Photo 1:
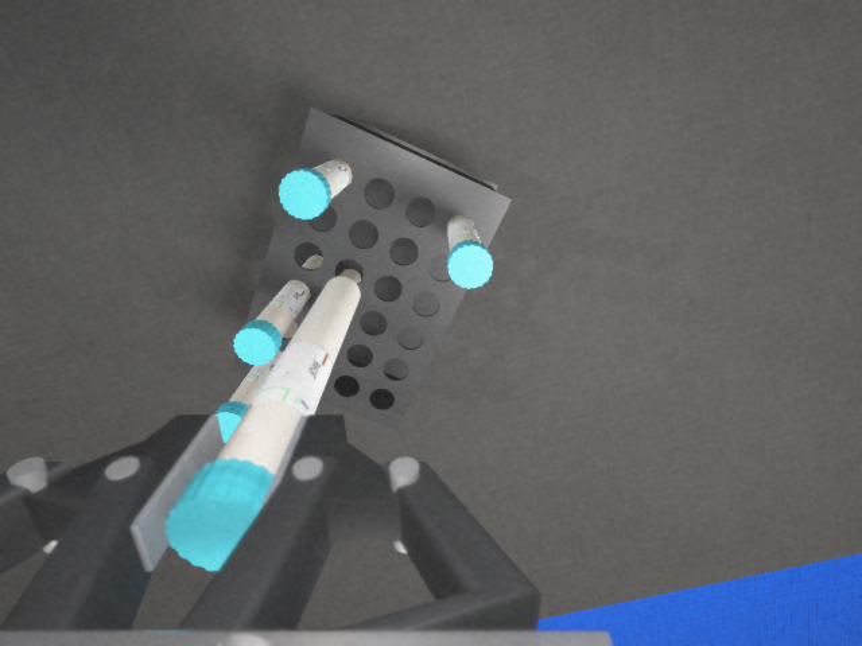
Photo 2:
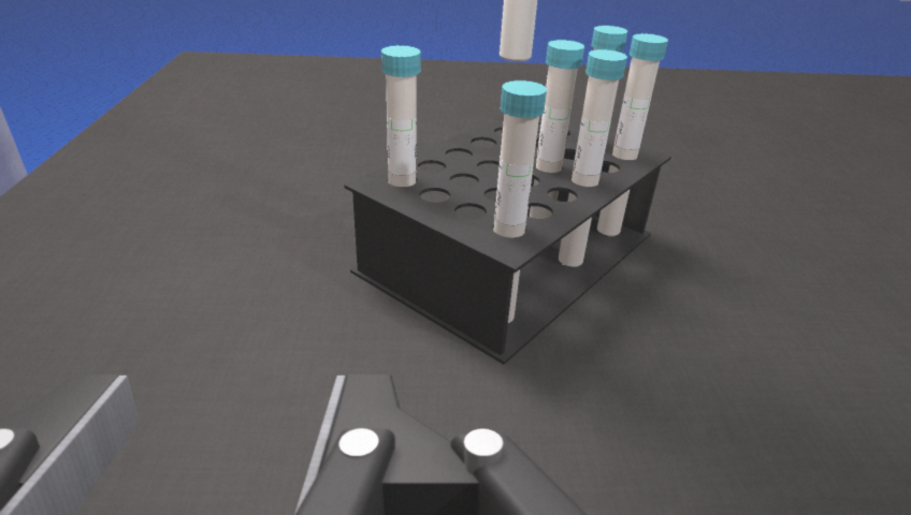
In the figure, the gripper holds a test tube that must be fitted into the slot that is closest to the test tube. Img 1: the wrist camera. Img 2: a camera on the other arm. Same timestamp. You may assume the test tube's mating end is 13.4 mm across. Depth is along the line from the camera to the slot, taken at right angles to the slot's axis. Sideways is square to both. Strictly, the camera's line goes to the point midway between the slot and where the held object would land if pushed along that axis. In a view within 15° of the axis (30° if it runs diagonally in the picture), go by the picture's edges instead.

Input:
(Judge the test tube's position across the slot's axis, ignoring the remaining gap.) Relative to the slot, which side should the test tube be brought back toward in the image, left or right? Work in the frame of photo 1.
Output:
Left

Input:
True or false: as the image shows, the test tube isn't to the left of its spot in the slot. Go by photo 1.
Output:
True

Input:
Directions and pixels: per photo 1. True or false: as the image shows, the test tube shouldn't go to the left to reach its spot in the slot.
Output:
False

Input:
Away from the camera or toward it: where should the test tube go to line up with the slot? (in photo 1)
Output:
Toward it

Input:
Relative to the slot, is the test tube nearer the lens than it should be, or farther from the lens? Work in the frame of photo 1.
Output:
Farther
